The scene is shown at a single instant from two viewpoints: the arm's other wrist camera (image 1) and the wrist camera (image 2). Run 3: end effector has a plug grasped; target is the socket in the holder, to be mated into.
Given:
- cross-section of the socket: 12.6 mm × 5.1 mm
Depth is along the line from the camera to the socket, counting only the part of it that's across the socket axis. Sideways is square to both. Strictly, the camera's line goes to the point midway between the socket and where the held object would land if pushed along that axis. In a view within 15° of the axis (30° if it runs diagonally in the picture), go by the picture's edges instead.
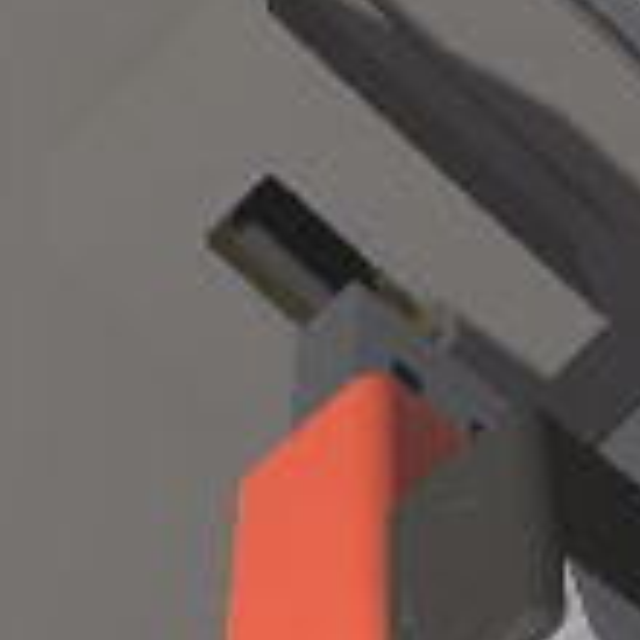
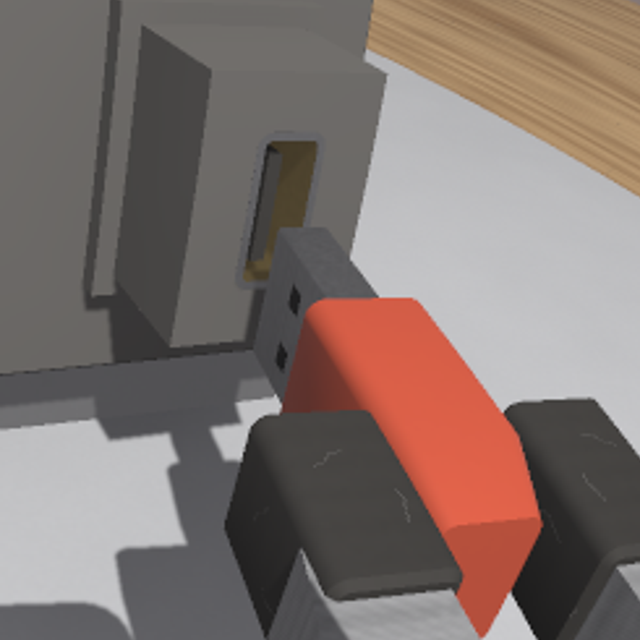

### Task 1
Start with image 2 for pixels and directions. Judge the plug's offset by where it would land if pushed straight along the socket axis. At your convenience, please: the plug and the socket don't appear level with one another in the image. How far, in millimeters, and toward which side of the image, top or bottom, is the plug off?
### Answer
Toward the bottom, 4 mm

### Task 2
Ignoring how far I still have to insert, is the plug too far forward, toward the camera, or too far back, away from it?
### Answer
It's too far back.

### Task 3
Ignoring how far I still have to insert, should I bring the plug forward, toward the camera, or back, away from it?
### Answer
I should bring it forward.

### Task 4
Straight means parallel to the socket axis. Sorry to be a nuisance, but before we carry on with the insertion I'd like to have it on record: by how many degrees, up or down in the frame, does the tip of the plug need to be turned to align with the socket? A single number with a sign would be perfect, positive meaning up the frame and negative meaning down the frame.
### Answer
-8°

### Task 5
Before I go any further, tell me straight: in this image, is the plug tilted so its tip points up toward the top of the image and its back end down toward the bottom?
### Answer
Yes

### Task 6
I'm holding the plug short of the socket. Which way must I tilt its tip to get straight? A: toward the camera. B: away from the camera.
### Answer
A
